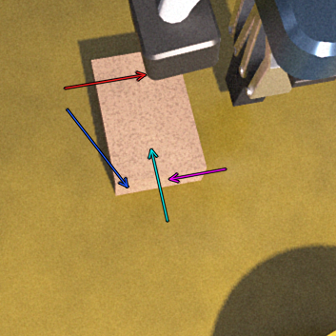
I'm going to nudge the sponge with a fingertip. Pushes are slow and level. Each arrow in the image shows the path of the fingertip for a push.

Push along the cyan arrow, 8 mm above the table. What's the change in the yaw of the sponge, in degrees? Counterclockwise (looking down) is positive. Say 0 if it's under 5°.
0
